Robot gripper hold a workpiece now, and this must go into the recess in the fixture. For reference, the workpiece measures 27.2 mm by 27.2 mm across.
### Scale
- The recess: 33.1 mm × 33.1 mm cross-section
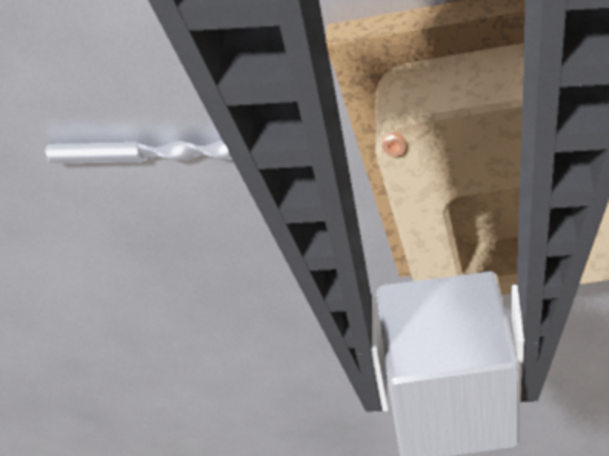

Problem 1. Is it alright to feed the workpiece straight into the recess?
Not yet. Swing the workpiece's rear end 6 degrees to the left and 7 degrees further from the camera, pivoting on its leading end. Roll it 7 degrees anticlockwise, as seen from its rear end. Move the workpiece 21 mm to the right and 24 mm further from the camera. Then slide it straight in.
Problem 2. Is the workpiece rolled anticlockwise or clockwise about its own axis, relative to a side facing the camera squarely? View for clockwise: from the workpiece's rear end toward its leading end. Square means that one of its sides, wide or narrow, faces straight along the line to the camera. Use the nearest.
Clockwise
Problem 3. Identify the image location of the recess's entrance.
[512, 237]
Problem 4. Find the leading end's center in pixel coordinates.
[440, 321]
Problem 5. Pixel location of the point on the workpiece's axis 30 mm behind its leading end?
[457, 416]
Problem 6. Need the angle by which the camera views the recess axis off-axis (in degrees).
45 degrees
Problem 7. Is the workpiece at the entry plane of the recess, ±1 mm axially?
No
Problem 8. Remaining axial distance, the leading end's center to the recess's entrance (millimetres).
49 mm
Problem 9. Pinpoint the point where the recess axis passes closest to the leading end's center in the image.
[528, 374]
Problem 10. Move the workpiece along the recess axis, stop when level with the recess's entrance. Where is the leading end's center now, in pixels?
[432, 178]
